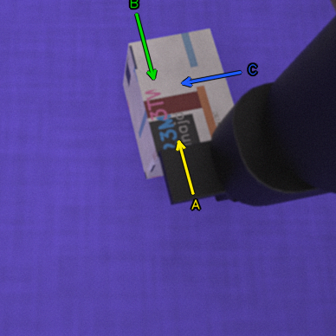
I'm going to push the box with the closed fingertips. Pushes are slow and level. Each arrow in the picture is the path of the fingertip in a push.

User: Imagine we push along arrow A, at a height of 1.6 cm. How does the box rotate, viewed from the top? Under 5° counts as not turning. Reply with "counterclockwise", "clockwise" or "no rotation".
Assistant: no rotation
